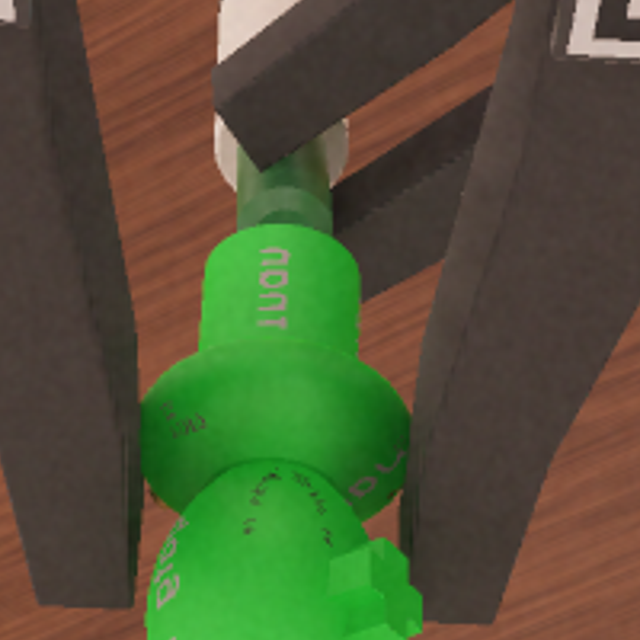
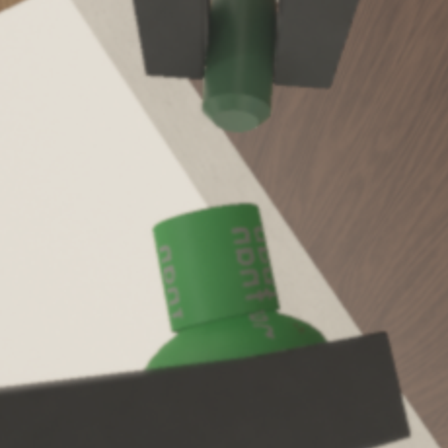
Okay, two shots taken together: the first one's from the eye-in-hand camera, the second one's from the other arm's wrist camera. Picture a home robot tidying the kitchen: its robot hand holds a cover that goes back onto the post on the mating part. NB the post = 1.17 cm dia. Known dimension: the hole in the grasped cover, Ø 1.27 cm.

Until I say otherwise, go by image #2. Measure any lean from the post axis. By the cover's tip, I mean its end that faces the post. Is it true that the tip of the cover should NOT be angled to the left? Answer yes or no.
yes
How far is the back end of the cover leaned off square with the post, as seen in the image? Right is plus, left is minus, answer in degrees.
16°
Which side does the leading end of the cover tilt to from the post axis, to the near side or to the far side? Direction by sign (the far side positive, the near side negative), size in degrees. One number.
-14
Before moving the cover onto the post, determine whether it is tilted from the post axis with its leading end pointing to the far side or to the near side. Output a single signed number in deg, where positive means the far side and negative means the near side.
-14
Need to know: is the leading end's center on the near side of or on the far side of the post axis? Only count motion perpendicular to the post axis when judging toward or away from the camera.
near side
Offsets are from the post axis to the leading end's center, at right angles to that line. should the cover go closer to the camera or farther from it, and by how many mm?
farther from the camera, 2 mm
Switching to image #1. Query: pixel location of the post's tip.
[285, 239]
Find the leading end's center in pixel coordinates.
[282, 276]
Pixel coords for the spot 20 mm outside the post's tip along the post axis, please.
[287, 316]
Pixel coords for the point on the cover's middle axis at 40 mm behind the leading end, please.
[268, 577]
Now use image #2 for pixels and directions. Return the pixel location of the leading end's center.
[205, 216]
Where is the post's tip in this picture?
[235, 121]
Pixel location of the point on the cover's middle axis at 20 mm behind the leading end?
[231, 344]
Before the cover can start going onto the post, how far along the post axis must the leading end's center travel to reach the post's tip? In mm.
18 mm
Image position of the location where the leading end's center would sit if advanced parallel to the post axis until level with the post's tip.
[214, 114]
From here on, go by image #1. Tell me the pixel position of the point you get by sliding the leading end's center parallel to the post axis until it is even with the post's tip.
[280, 208]
